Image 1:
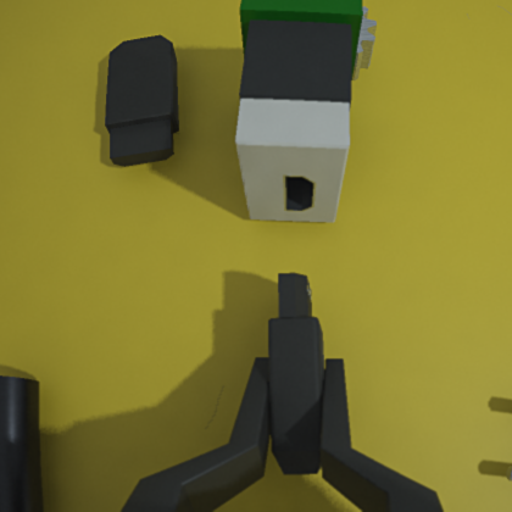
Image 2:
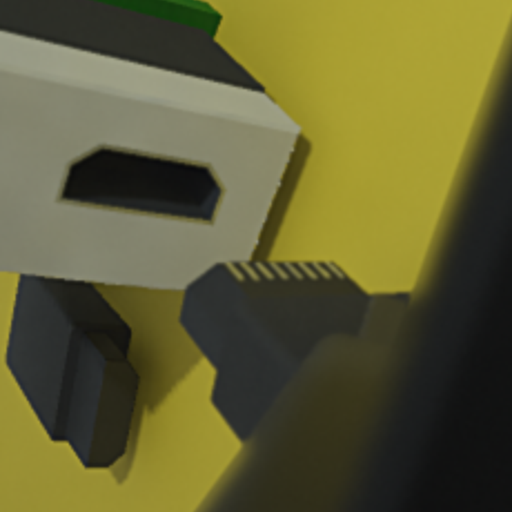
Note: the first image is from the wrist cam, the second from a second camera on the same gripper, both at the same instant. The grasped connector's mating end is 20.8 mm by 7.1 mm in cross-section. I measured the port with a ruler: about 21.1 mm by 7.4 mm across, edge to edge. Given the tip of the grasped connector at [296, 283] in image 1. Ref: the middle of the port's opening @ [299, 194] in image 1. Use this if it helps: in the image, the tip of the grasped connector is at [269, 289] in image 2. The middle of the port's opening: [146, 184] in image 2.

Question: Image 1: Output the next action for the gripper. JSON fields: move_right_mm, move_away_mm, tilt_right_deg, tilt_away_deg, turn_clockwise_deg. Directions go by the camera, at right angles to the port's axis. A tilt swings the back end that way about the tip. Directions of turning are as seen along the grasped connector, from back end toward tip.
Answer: {"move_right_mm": 0.0, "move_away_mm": -6.8, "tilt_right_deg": -3, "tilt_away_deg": -1, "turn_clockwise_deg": 6}
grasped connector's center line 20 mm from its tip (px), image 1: [298, 357]
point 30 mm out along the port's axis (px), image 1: [295, 303]
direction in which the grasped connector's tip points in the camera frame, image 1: [-0.05, -0.92, 0.38]
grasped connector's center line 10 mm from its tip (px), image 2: [314, 337]
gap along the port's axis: 22.8 mm
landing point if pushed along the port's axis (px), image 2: [194, 192]
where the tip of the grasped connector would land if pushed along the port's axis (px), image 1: [299, 205]
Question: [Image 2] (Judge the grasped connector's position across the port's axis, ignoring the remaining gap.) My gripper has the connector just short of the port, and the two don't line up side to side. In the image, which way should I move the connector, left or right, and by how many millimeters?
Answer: Left, 4.3 mm
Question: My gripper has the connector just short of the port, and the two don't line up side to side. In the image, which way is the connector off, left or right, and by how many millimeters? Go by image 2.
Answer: Right, 4.3 mm
